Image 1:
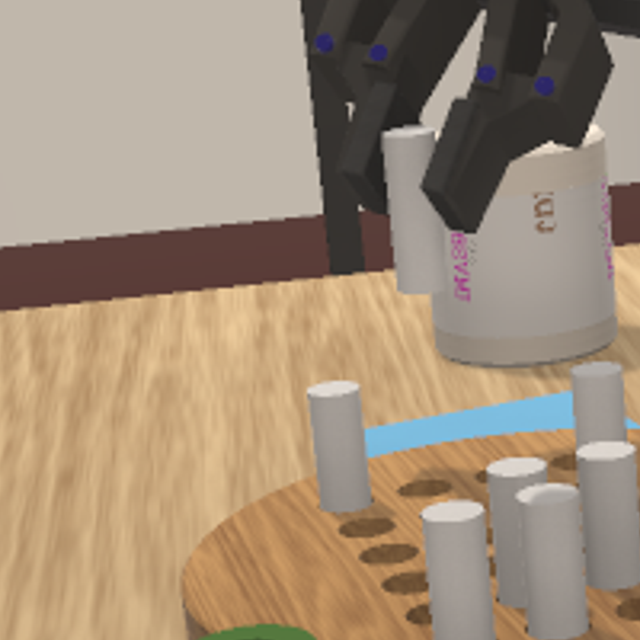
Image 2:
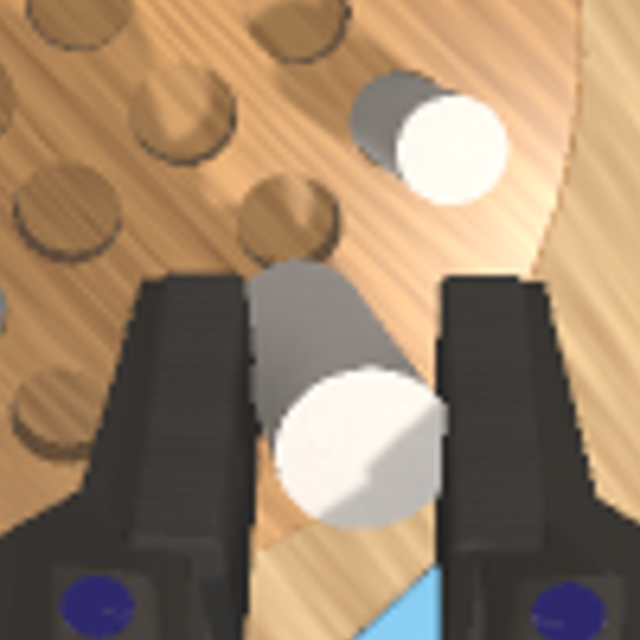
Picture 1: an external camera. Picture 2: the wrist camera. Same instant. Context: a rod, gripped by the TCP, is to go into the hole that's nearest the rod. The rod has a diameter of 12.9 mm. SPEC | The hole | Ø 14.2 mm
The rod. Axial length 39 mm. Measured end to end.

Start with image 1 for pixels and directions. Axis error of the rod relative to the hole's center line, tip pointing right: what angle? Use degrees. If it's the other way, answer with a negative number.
0
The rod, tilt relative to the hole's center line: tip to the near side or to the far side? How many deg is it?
0°
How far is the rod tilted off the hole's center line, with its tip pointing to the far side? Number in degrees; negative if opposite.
0
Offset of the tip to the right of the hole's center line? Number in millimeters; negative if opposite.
5
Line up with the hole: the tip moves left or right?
Left
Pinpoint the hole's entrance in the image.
(424, 488)
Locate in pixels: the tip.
(423, 287)
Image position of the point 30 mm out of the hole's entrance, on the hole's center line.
(413, 375)
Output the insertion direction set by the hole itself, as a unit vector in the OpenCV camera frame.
[0.07, 0.94, 0.33]
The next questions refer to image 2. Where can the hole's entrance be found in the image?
(289, 224)
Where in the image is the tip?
(299, 321)
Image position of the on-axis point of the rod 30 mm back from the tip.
(347, 415)
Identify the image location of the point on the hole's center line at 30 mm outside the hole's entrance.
(321, 272)
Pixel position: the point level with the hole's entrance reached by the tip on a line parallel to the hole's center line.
(250, 223)
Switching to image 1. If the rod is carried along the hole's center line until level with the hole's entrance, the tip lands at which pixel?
(443, 490)
